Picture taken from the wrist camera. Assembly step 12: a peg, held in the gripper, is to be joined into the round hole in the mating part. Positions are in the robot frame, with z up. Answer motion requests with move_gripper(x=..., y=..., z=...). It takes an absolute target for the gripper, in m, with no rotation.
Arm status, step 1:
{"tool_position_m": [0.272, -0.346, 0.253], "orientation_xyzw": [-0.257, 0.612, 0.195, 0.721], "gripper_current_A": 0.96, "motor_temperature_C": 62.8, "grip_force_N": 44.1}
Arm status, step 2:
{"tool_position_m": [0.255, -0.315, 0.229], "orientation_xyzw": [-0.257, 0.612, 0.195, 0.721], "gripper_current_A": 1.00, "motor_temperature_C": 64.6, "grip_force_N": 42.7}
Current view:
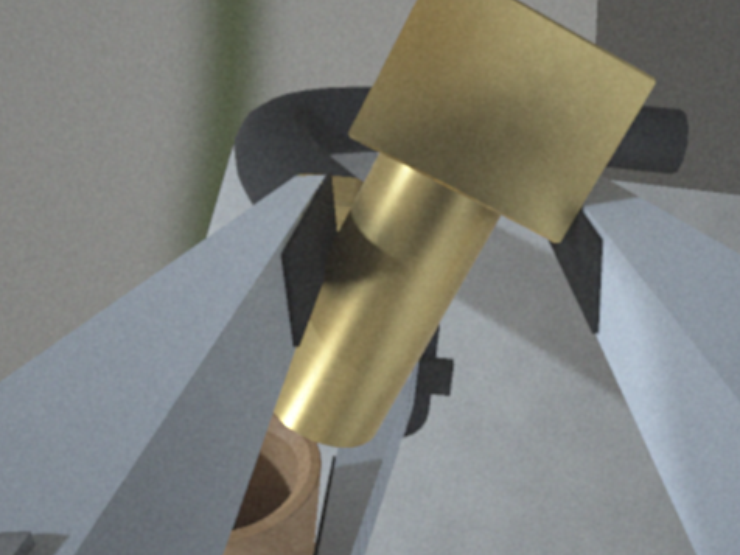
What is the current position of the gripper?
[0.255, -0.315, 0.229]
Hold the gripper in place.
move_gripper(x=0.255, y=-0.315, z=0.229)
